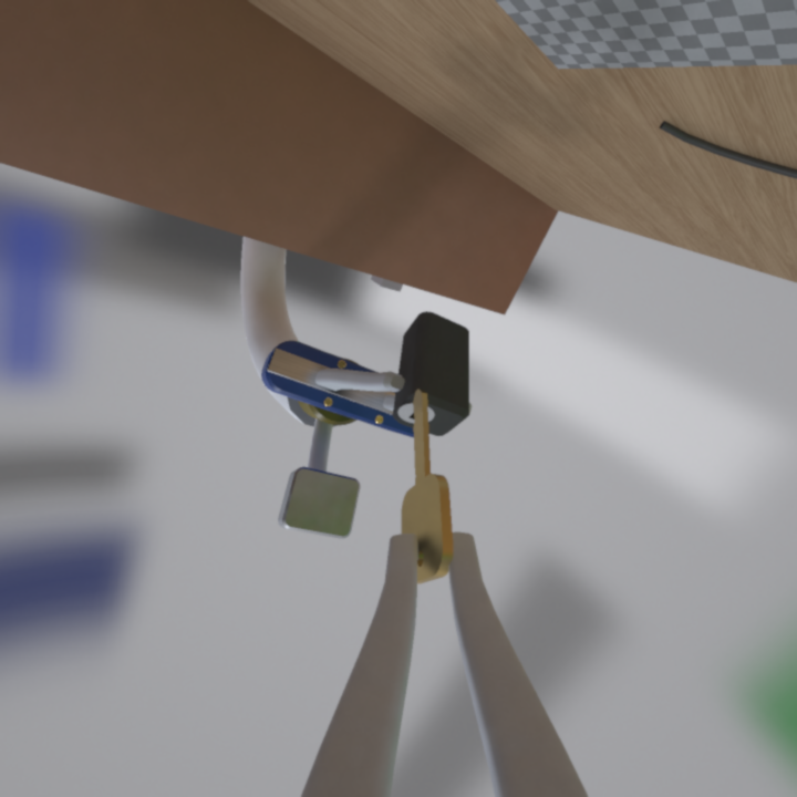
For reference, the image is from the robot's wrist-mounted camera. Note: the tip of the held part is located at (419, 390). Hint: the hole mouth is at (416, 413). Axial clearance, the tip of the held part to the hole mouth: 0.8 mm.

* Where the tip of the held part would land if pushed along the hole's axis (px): (419, 388)

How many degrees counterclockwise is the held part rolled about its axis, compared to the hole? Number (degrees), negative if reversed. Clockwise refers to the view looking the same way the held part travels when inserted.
+3
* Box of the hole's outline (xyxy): [408, 407, 424, 419]
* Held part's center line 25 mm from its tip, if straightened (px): (413, 458)
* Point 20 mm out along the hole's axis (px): (411, 463)
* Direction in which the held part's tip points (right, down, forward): [-0.01, -0.84, 0.54]

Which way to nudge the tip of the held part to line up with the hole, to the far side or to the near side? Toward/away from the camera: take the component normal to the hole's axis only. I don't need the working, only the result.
Far side

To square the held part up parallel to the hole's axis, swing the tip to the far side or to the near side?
Far side

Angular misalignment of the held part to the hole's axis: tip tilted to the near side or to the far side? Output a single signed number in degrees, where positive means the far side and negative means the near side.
-4
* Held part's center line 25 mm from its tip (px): (421, 461)

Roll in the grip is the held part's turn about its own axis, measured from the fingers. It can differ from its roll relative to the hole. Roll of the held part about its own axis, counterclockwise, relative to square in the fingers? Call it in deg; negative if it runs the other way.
-27
